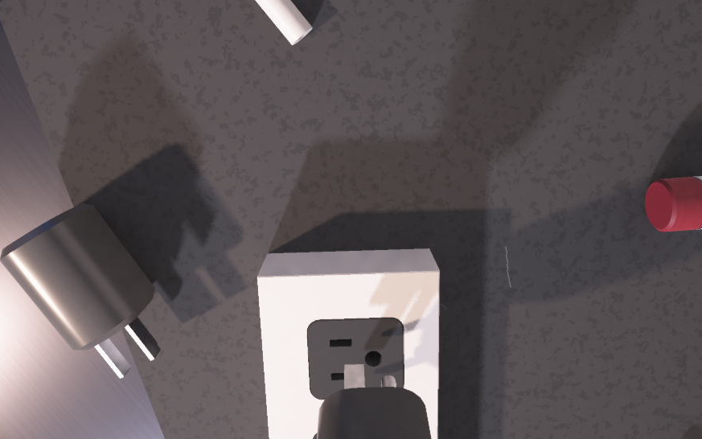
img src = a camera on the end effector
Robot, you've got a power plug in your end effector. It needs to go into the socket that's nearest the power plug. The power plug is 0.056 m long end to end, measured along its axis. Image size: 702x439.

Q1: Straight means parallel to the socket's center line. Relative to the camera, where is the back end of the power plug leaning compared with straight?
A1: Away from the camera
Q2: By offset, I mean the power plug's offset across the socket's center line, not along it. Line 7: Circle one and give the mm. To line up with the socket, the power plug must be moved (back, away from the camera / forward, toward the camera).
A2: Forward, toward the camera, 3 mm
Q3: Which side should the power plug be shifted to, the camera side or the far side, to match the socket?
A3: The camera side, 3 mm.
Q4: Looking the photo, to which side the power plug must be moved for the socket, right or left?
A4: Left
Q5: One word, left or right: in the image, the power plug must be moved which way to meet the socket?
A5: left
